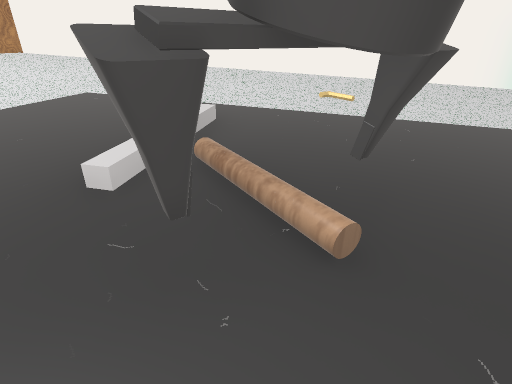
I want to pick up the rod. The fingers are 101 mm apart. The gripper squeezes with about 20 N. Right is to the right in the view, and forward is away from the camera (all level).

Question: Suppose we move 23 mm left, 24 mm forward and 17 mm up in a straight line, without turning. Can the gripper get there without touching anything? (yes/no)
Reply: yes
